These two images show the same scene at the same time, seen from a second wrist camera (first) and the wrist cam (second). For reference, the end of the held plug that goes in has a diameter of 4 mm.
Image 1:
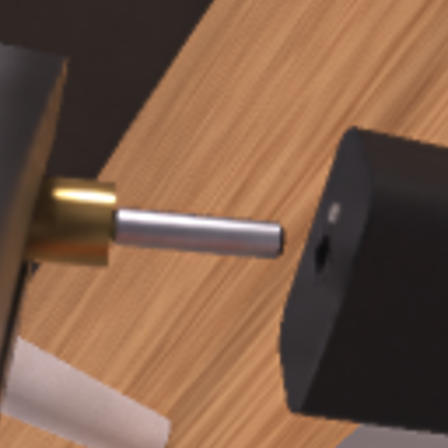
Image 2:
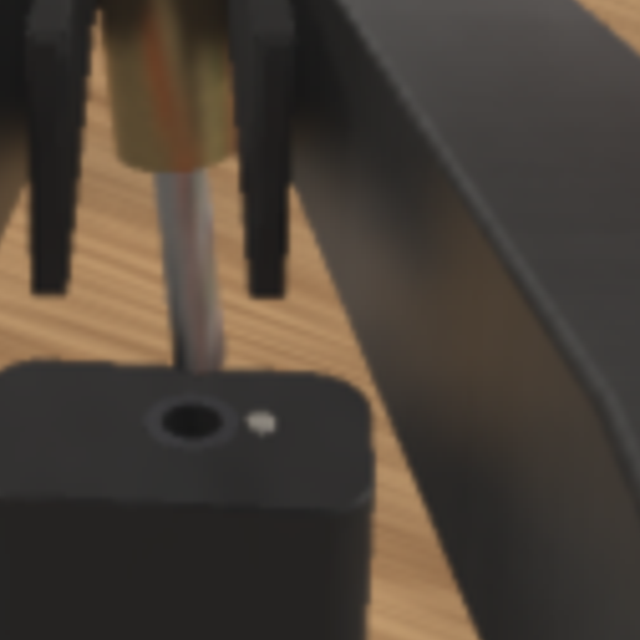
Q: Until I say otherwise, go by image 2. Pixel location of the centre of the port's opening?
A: (191, 421)
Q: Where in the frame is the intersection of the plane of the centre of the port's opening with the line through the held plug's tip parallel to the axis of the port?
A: (199, 419)
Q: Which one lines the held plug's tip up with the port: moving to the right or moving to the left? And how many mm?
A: 1 mm left
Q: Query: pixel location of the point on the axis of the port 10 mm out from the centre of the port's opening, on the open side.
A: (194, 302)
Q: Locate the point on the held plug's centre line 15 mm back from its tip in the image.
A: (181, 182)
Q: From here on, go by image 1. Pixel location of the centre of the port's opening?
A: (322, 254)
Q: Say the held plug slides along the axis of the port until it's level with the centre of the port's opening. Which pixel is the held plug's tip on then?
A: (323, 249)
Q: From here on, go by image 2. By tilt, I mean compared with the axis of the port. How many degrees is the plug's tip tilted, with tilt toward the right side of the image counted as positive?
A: 6°
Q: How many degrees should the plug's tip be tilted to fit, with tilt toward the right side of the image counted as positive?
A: -6°
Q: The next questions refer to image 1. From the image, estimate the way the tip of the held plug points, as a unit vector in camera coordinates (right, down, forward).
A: [0.99, 0.10, 0.06]
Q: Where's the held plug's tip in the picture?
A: (282, 241)
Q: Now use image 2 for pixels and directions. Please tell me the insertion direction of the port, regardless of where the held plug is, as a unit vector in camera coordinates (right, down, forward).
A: [-0.01, 0.94, 0.33]
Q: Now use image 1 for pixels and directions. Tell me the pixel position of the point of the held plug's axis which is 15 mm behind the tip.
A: (140, 228)
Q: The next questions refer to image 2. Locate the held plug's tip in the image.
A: (200, 366)
